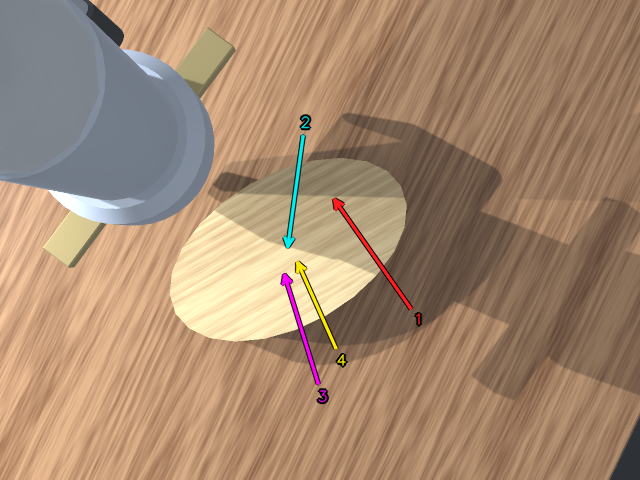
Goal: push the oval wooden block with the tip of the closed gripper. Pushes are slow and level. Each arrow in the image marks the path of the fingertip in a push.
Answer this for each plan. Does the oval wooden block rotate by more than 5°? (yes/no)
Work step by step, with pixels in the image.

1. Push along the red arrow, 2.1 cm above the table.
Center of mass: (289, 249)
Path: (410, 308) to (334, 200)
Looking along the push, its line passes 3.5 cm right of the center of mass.
Pushing on the right turns it counterclockwise.
Answer: yes
